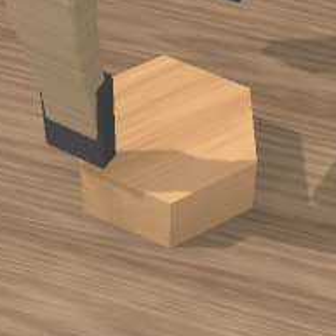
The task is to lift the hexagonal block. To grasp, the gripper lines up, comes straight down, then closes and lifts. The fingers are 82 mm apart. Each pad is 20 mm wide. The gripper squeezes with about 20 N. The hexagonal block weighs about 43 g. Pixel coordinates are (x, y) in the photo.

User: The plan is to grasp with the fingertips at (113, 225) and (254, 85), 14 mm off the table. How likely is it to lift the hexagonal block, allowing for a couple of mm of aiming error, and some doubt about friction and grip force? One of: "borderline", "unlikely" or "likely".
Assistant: likely
